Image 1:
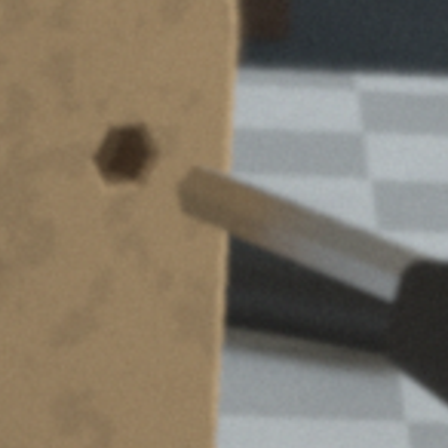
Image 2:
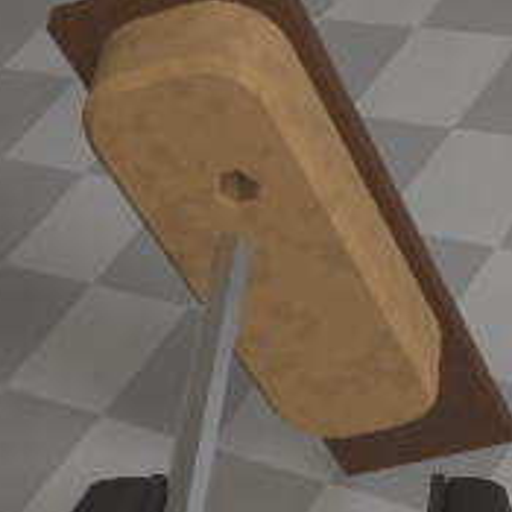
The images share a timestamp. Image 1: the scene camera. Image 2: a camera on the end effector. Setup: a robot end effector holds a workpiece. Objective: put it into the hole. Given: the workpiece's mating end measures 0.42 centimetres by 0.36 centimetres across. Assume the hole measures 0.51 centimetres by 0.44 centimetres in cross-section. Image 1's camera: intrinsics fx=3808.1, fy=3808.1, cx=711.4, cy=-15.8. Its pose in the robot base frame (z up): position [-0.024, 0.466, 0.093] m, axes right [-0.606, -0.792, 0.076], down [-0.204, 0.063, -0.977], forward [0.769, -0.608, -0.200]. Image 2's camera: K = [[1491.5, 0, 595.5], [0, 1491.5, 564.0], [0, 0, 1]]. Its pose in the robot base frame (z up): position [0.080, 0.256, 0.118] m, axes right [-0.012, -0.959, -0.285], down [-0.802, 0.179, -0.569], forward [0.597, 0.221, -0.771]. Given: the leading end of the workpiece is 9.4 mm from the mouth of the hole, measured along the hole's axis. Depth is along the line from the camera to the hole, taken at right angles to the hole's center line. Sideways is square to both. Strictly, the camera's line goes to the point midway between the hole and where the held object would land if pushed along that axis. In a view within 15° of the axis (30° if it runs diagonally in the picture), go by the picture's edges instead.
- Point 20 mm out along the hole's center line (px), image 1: [261, 224]
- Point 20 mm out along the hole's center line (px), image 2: [212, 309]
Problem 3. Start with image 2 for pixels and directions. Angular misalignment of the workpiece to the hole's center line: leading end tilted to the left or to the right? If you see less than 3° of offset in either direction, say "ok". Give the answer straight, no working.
ok
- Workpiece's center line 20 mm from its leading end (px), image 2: [209, 366]
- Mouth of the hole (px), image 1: [124, 157]
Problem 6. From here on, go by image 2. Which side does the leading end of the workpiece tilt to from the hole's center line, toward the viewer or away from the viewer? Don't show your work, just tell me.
Away
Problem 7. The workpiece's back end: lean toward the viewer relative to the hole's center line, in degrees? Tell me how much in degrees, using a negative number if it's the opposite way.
2
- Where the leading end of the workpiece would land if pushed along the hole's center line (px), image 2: [243, 190]
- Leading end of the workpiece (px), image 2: [233, 244]
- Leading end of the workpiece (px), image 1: [197, 190]
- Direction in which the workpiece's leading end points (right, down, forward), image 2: [-0.03, -0.78, 0.62]
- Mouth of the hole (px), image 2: [236, 190]
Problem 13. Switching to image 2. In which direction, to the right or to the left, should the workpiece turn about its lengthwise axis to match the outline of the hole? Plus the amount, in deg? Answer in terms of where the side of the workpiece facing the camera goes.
17° left
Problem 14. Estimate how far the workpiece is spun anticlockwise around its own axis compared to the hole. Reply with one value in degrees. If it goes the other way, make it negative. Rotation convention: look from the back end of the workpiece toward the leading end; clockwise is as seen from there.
-17
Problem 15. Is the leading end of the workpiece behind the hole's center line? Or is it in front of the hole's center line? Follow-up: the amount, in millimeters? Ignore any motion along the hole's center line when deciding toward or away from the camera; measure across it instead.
0 mm
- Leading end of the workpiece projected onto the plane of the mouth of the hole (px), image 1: [134, 159]
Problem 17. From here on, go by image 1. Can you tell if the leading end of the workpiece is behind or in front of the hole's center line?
Behind
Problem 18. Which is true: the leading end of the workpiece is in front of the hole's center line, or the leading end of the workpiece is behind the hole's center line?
Behind
